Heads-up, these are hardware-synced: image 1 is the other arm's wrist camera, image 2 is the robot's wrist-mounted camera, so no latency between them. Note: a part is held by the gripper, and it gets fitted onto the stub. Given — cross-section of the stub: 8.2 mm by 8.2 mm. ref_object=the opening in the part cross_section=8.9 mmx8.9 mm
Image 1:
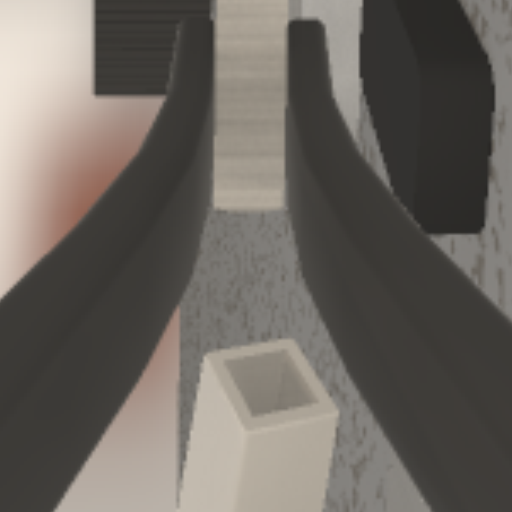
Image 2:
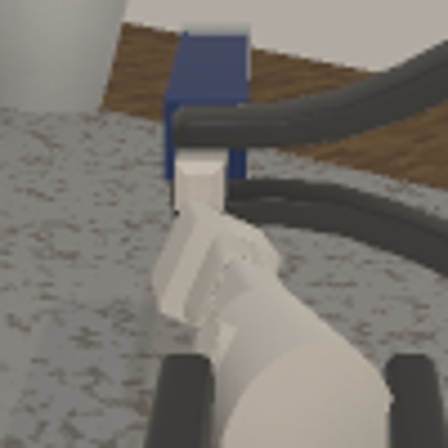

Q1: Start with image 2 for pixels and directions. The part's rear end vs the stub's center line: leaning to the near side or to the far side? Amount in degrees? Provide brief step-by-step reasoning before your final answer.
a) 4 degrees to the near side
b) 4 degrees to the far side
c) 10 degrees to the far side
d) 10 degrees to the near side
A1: Leading end at (206, 255)
50 mm back along its center line: (247, 335)
If it were straight, that would be at (191, 408)
The difference has a component of 74.3 px to the near side
At about 8.82 px/mm, that's 74.3 / 8.82 = 8.4 mm
Its rear end leans asin(8.4 / 50) = 10° that way, so its leading end points to the far side
Final answer: d
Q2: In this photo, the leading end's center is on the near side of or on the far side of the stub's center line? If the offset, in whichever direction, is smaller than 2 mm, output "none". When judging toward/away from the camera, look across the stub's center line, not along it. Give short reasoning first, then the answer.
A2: Image 2: leading end at (206, 255), stub at (199, 189)
Image 1: leading end at (270, 381), stub at (248, 197)
Let g be the gap along the axis, d the offset away from image 2's camera, and s the offset to the right in image 2
s ≈ 2.3 mm
In image 2 it looks 9.1 mm out along the axis: 0.29 g + 0.96 d - 0.02 s = 9.1
In image 1 it looks 18.9 mm out along the axis: 0.8 g - 0.06 d + 0.6 s = 18.9
Solving: g = 22.1 mm, d = 2.8 mm
Final answer: far side
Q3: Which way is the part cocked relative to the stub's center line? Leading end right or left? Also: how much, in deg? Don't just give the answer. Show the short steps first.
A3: Leading end at (206, 255)
50 mm back along its center line: (247, 335)
If it were straight, that would be at (191, 408)
The difference has a component of 47.6 px right
At about 8.7 px/mm, that's 47.6 / 8.7 = 5.5 mm
Its rear end leans asin(5.5 / 50) = 6° that way, so its leading end points left
Final answer: left, 6 degrees
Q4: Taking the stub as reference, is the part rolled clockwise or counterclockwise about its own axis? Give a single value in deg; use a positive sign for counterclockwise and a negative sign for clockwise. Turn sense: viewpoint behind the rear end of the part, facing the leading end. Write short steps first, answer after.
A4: Across its leading end, its midline runs from (188, 297) to (225, 213)
Matched to the stub, that would run from (206, 301) to (207, 210)
So it's rolled about 25° clockwise
Final answer: -25
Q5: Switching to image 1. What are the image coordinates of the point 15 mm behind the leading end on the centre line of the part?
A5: (248, 508)
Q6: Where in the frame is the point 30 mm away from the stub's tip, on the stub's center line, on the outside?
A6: (244, 426)
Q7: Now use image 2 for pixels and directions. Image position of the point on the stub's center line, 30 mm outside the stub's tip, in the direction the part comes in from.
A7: (191, 253)
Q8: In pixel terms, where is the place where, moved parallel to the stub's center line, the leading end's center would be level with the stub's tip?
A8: (211, 208)
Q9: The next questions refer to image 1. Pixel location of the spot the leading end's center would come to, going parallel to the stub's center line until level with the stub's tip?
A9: (273, 209)
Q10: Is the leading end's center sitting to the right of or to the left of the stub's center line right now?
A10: right
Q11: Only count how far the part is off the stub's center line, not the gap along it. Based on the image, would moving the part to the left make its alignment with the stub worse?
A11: No
